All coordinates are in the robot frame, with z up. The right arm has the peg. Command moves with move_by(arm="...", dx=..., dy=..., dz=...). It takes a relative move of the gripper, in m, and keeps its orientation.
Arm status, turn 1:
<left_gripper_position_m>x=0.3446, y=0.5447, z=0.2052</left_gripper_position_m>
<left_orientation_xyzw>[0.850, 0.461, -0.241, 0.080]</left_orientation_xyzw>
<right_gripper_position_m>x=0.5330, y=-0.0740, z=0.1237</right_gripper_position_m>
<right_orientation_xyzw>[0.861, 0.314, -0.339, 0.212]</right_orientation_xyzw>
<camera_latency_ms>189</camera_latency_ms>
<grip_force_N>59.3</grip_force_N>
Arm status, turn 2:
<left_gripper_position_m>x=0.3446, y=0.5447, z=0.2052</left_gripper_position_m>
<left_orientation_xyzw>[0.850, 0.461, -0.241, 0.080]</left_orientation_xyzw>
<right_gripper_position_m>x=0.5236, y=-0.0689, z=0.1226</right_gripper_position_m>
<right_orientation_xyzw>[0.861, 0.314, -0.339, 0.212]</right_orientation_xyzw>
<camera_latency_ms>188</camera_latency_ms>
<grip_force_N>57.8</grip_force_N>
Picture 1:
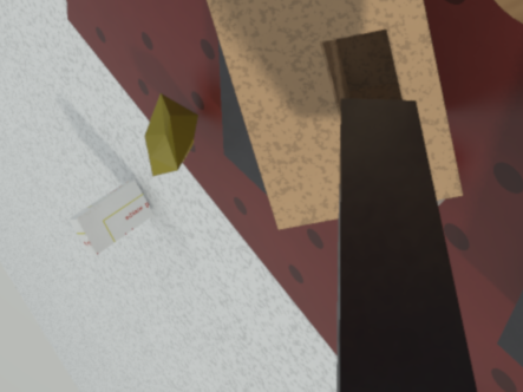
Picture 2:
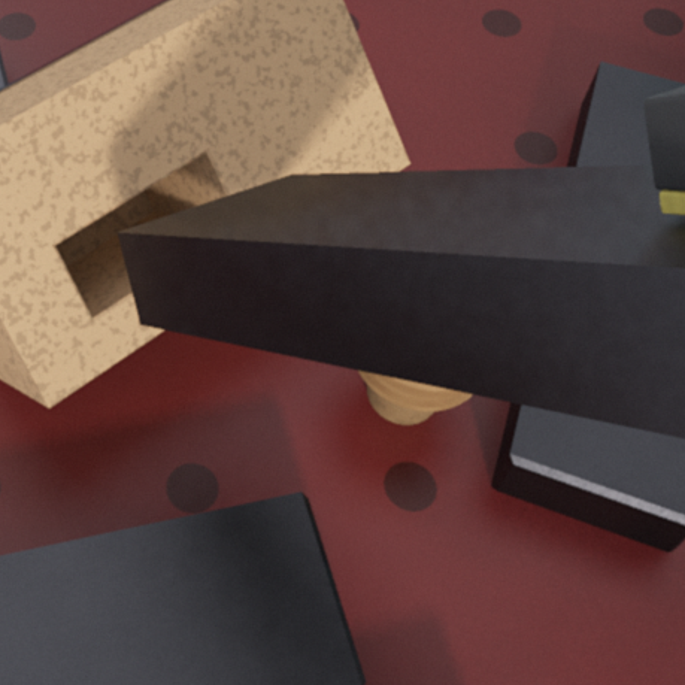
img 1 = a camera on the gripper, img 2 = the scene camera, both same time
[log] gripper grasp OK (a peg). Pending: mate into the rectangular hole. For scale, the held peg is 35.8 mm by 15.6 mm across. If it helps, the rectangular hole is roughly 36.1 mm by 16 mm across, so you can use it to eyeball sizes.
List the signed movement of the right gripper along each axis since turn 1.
x=-0.0094, y=0.0051, z=-0.0011
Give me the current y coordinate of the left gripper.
0.5447 m
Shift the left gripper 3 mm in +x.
move_by(arm="left", dx=0.0030, dy=0.0000, dz=0.0000)
